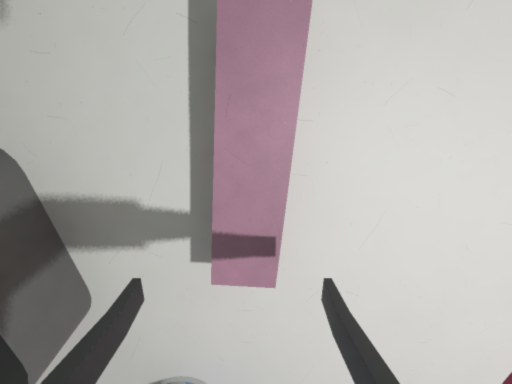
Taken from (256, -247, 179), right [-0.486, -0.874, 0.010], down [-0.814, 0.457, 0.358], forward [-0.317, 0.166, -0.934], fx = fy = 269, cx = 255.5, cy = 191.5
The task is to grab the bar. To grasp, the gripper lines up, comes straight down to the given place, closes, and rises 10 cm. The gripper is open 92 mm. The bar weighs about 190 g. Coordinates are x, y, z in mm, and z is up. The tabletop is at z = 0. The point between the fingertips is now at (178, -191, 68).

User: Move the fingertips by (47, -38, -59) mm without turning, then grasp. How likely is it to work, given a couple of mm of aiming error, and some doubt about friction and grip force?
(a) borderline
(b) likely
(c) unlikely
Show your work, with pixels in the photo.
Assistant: Open fingertips: (180, 149) and (324, 150)
Their height above the table: 9 mm
Way in: clear.
The fingers overlap it by 20 mm from their tips.
Width at the pads: 45 mm
Once gripped, the pads press on it head-on.
Weight: about 190 g
Center of mass: (252, 162), 7 mm horizontally from the middle of where it's gripped
The pads can hold that.
Answer: b
